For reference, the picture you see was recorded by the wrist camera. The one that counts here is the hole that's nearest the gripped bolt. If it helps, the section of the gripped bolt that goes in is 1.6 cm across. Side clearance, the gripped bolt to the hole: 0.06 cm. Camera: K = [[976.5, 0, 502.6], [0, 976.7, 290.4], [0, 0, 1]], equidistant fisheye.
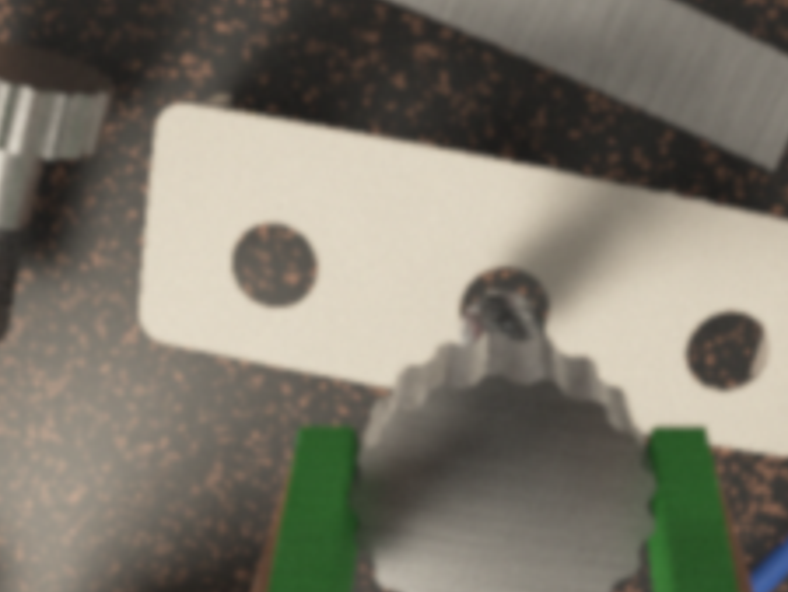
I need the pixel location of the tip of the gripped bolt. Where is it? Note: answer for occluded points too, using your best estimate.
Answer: (503, 329)
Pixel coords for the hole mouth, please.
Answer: (504, 310)
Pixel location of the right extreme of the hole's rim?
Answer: (550, 309)
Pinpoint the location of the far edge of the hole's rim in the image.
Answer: (504, 352)
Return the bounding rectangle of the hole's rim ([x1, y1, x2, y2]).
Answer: [459, 266, 550, 352]
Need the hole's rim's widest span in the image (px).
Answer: 91
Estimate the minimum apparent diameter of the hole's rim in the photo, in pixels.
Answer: 85
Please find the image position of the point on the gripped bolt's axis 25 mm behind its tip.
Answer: (503, 386)
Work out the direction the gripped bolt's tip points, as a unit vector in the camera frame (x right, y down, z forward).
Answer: [0.00, -0.32, 0.95]
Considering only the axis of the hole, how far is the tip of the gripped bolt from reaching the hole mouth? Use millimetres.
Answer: 6.9 mm
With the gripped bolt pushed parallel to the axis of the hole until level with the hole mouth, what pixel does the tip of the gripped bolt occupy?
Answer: (503, 316)
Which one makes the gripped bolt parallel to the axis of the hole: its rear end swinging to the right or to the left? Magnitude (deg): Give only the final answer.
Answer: 0°
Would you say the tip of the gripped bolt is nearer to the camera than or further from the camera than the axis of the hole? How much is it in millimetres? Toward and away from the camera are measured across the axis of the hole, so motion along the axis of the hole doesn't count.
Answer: 1.3 mm further
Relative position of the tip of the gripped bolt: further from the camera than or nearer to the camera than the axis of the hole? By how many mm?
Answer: 1.3 mm further
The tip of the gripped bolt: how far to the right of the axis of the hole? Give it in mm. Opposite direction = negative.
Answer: -0.3
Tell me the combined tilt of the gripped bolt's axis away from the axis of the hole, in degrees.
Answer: 0
